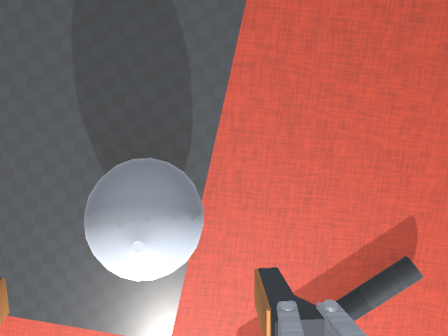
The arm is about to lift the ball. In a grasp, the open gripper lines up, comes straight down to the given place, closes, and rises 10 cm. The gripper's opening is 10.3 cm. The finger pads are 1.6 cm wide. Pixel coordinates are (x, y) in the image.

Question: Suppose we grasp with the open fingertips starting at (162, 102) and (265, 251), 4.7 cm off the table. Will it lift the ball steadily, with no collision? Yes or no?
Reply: No
